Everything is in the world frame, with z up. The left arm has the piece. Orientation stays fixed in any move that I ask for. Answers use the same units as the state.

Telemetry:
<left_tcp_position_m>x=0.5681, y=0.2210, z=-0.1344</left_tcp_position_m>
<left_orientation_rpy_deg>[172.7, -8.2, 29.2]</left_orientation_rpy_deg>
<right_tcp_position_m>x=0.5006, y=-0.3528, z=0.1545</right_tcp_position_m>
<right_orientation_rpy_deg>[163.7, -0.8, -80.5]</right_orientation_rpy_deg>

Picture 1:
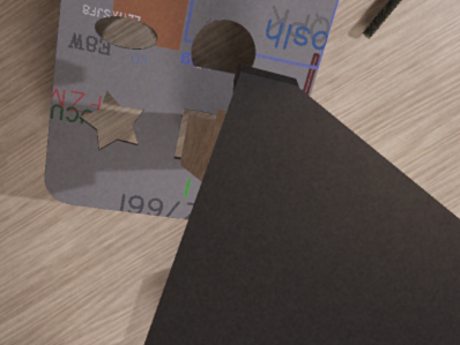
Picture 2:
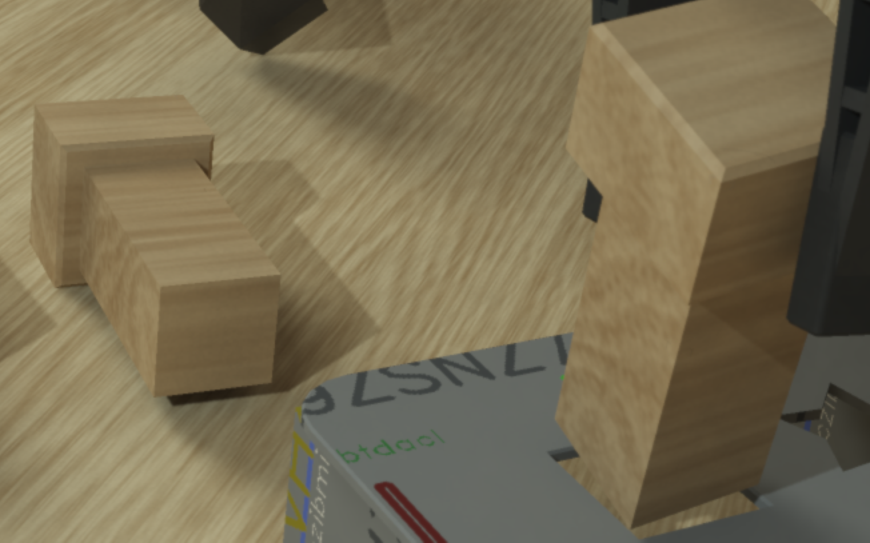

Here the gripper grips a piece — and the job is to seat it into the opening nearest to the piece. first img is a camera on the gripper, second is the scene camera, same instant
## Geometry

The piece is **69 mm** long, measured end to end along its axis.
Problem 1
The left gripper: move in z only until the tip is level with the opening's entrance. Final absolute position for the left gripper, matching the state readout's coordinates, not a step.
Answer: x=0.5681, y=0.2210, z=-0.1389
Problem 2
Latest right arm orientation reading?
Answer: [163.7, -0.8, -80.5]
